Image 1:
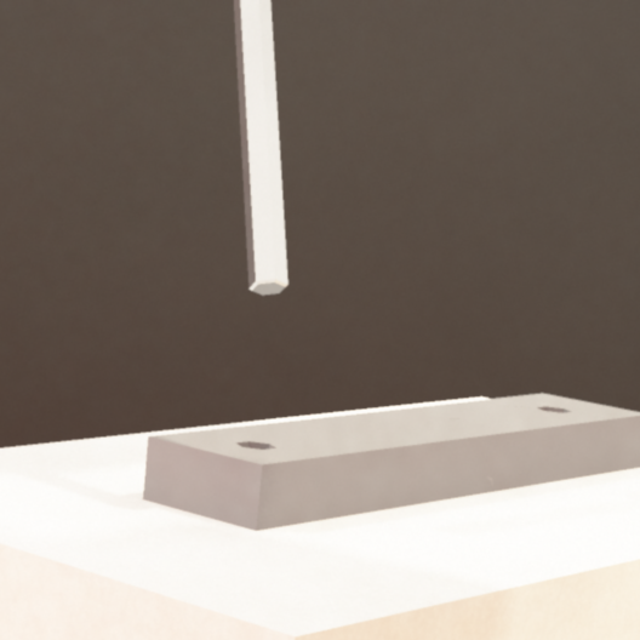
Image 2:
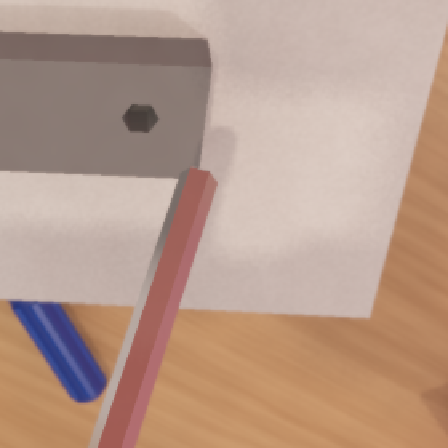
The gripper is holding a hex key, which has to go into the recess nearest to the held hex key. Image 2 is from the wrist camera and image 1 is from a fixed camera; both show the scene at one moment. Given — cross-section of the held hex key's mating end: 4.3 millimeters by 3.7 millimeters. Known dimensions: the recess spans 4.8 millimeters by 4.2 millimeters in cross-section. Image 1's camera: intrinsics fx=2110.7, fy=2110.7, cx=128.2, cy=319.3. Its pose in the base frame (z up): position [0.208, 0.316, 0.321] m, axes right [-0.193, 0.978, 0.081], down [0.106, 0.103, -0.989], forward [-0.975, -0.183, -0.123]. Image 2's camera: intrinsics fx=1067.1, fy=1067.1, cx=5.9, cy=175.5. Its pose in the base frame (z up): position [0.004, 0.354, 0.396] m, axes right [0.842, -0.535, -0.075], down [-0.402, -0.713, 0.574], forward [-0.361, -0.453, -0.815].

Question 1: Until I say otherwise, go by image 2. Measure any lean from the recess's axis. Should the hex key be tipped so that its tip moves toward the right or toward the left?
Its tip should move toward the left.

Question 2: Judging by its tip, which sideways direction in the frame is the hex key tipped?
Right

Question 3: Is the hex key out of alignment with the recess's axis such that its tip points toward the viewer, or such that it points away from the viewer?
toward

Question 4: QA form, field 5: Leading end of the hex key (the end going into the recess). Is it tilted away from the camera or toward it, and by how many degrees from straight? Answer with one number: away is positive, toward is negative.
-22.4°

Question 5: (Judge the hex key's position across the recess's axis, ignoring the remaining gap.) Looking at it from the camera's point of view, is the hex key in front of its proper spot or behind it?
front

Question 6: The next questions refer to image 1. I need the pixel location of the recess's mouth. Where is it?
(256, 445)

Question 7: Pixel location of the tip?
(268, 288)

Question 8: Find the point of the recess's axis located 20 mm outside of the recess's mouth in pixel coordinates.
(271, 271)

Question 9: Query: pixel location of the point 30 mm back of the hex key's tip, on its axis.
(254, 48)

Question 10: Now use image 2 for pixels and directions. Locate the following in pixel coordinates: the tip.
(199, 176)

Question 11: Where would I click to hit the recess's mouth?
(140, 118)

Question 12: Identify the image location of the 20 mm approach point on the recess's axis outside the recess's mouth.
(145, 212)

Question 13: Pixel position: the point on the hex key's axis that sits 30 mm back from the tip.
(118, 426)

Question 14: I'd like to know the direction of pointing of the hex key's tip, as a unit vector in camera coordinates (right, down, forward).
[0.35, -0.82, 0.46]

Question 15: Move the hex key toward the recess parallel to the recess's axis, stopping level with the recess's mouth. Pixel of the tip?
(188, 90)

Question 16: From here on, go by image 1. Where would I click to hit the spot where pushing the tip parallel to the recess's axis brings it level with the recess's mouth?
(253, 456)
